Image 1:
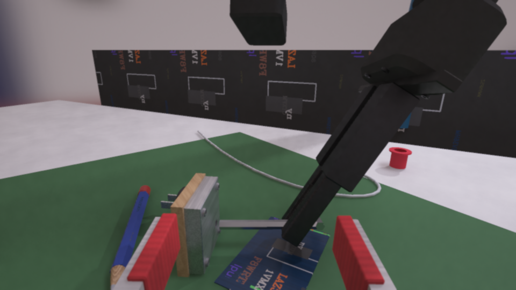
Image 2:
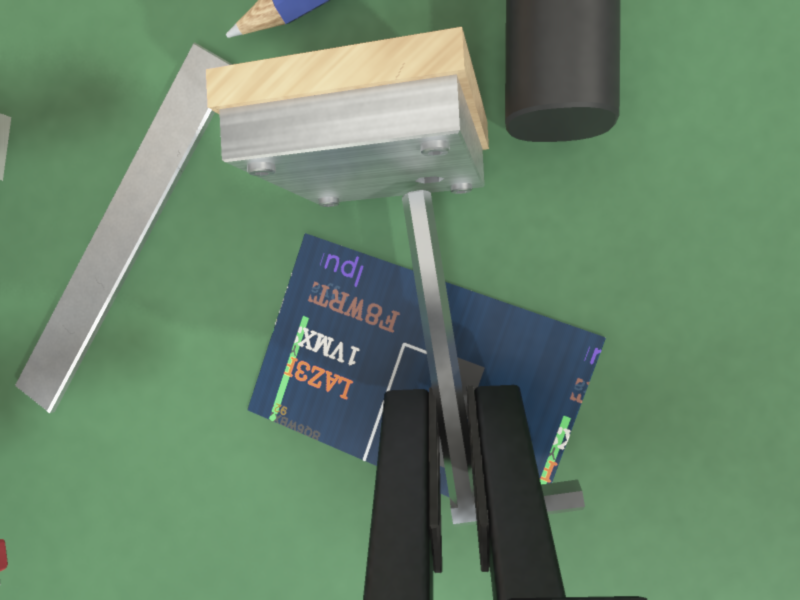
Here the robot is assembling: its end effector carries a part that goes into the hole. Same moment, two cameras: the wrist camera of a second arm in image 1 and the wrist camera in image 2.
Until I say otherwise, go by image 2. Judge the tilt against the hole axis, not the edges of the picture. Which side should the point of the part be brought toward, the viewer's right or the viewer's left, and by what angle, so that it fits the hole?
The viewer's right, 6°
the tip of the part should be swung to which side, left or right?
right
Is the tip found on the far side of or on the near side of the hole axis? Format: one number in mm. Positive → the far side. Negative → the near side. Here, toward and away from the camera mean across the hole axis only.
-1.1
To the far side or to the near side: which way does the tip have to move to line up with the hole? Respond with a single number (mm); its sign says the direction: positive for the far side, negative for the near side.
+1.1
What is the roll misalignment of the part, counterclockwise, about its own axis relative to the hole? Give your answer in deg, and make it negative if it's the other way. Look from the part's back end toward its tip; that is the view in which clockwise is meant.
-9
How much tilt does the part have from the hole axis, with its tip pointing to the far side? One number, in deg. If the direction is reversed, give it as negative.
+1
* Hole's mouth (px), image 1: (216, 224)
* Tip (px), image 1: (219, 224)
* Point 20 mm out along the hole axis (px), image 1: (242, 225)
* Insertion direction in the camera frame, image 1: [-1.00, -0.04, 0.09]
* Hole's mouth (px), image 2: (429, 179)
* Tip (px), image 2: (415, 193)
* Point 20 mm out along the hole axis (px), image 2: (434, 262)
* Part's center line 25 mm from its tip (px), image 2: (432, 296)
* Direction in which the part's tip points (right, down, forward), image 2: [-0.16, -0.99, 0.04]
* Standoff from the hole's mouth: 3.3 mm
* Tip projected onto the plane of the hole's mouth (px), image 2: (415, 179)
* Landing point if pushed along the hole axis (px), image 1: (215, 224)
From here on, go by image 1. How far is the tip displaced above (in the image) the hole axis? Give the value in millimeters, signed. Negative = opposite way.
-0.4
